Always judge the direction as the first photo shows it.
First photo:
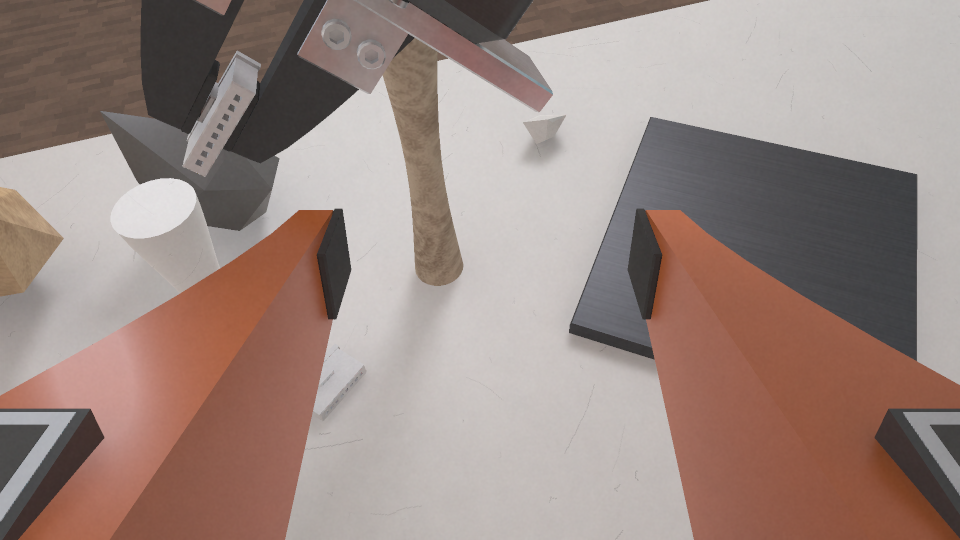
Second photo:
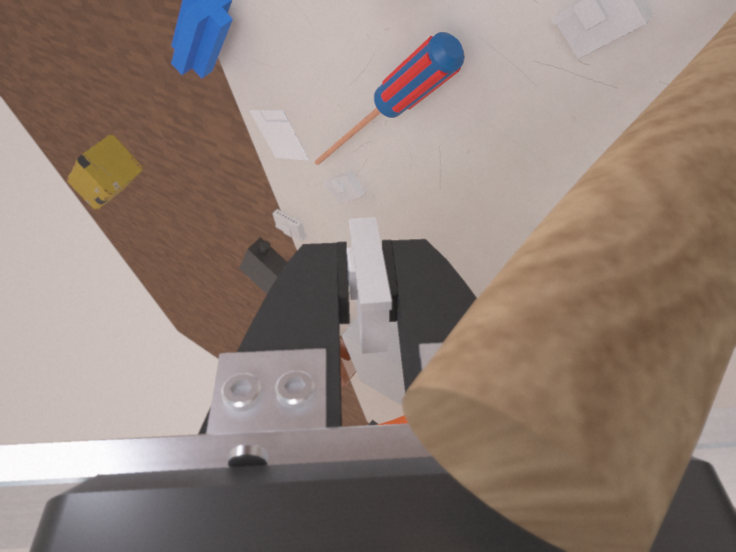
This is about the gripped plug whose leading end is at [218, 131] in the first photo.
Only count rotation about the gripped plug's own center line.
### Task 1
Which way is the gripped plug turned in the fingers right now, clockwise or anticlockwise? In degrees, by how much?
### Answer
clockwise, 3°
